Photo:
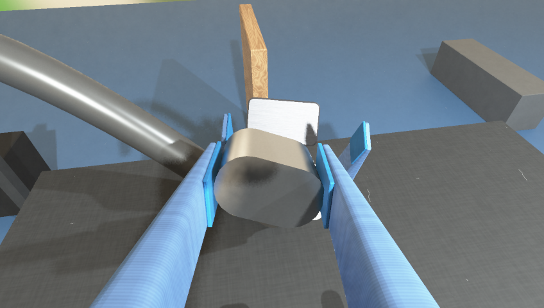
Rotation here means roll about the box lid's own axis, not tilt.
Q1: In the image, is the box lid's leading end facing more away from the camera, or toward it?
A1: Away
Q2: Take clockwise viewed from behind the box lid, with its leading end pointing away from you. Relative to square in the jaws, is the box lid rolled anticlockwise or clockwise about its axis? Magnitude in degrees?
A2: Clockwise, 17°
